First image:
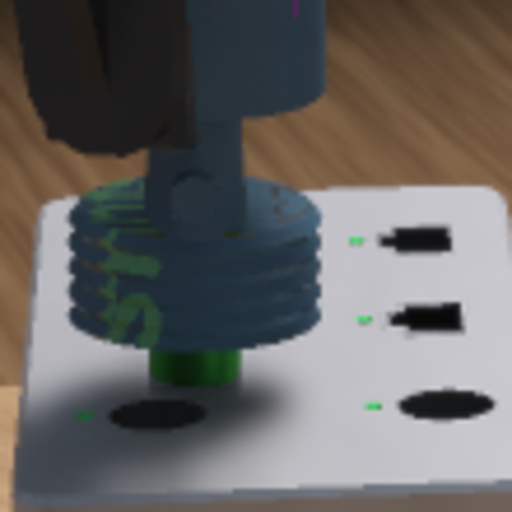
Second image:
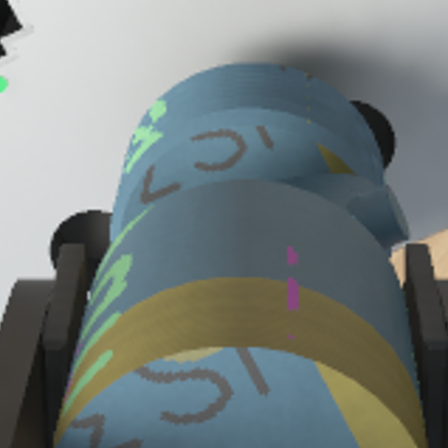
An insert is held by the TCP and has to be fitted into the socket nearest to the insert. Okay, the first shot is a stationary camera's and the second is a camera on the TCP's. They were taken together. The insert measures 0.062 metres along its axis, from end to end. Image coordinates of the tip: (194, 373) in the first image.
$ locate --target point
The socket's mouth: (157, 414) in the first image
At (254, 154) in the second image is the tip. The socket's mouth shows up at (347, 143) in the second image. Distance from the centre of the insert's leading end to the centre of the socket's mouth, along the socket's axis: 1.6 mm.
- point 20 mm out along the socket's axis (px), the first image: (151, 253)
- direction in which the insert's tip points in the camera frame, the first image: [-0.02, 0.96, 0.26]
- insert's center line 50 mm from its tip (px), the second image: (242, 425)
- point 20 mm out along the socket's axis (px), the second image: (358, 234)
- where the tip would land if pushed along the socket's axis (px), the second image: (254, 147)
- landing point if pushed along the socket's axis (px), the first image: (195, 386)
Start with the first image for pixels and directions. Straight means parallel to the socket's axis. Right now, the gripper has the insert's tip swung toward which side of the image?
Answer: Left
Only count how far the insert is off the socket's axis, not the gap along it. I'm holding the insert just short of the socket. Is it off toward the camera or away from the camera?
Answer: It's off away from the camera.
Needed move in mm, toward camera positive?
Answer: 10 mm
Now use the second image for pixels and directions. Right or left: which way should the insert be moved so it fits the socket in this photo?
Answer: right
